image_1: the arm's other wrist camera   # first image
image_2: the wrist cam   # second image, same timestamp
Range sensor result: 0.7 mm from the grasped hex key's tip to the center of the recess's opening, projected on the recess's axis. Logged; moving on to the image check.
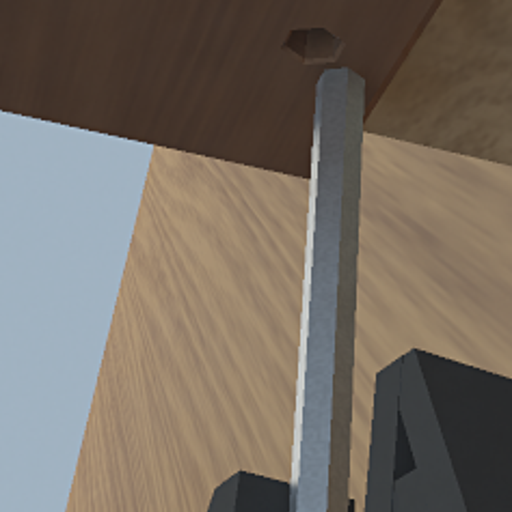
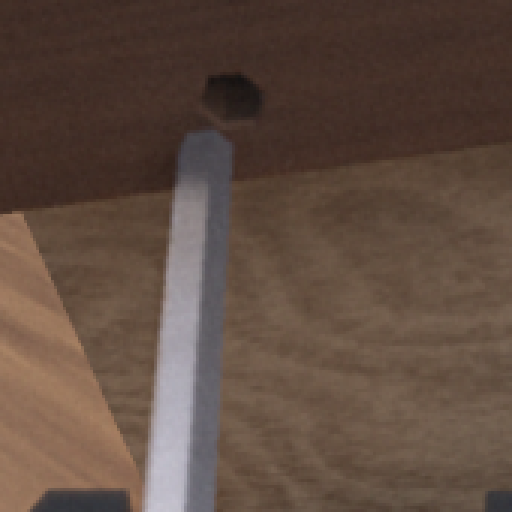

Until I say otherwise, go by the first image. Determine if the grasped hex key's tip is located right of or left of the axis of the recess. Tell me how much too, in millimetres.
right, 3 mm
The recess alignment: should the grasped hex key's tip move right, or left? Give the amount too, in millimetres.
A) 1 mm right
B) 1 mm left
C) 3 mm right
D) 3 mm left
D
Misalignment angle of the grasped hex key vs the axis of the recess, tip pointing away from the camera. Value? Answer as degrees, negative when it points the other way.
+3
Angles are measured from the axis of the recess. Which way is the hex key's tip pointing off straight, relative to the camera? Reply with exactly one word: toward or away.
away
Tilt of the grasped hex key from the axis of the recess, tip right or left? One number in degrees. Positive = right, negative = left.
-1
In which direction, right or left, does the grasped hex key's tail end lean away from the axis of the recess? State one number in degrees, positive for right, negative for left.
+1
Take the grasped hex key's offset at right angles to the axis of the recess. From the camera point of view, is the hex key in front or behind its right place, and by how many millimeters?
Behind, 4 mm
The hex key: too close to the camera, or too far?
Too far
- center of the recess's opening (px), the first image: (313, 46)
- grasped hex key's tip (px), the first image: (340, 79)
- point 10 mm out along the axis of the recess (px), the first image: (304, 143)
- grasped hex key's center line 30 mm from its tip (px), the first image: (324, 389)
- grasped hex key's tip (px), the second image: (205, 148)
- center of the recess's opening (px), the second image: (230, 100)
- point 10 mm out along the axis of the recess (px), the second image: (217, 184)
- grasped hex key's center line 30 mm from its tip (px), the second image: (181, 453)
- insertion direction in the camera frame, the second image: [0.11, -0.60, 0.79]
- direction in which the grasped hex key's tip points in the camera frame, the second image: [0.05, -0.59, 0.80]
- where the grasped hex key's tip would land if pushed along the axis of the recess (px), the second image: (206, 142)
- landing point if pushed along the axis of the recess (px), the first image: (341, 73)
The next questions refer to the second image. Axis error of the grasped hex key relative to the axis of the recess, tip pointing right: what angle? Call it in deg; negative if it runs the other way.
-3
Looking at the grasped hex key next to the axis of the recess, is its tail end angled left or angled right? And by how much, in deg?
right, 3 deg
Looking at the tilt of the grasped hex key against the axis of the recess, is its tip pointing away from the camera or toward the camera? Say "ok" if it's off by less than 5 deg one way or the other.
ok
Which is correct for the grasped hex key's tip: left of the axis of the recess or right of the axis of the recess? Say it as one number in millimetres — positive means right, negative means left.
-1
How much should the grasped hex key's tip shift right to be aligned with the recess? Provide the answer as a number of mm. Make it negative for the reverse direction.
+1
